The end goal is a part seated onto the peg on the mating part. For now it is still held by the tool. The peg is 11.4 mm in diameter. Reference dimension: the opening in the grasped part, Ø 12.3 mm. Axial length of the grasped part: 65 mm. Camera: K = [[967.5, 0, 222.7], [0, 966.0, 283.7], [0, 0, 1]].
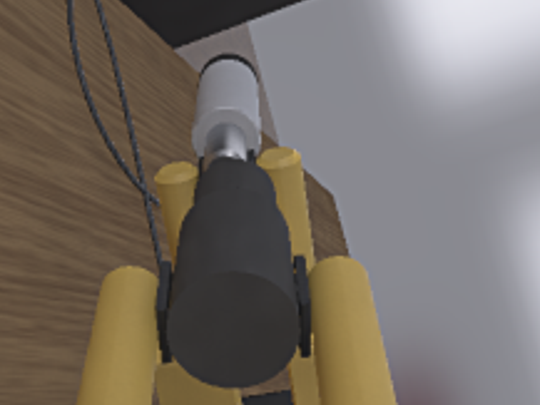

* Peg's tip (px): (224,172)
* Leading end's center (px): (234,197)
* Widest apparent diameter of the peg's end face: 36 px
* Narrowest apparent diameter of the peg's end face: 34 px
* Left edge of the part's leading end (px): (193,196)
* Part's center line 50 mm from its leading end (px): (233,294)
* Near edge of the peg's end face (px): (225,155)
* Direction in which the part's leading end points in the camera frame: [0.02, -0.44, 0.90]
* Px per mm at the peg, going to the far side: 3.8
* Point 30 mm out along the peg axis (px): (223,218)
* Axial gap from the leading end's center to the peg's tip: 19 mm
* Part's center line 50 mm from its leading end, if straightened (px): (233,294)
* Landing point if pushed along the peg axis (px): (235,170)

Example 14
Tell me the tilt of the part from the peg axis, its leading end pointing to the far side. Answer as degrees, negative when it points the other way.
0

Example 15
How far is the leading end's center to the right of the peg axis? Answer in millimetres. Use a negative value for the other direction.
3

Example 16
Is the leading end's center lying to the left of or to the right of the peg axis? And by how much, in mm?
Right, 3 mm
